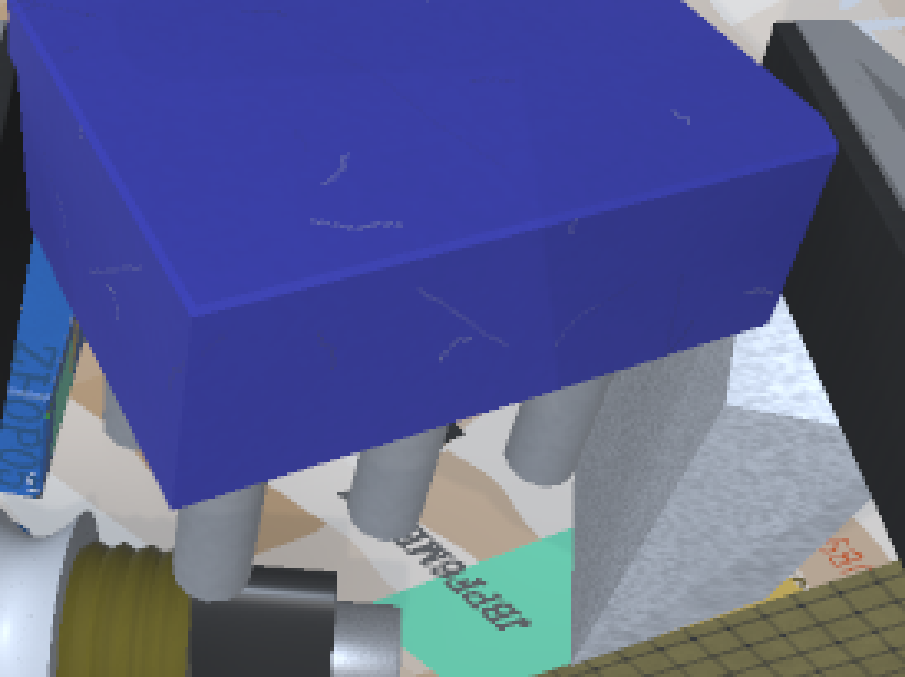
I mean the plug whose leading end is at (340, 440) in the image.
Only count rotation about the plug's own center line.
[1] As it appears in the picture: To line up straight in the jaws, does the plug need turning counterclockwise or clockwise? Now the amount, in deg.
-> clockwise, 25 degrees
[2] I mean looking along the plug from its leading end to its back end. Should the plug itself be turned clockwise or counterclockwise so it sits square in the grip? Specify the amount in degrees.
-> counterclockwise, 25 degrees
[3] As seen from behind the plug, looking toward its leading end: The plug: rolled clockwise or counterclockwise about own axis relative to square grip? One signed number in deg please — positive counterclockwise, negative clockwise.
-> 25
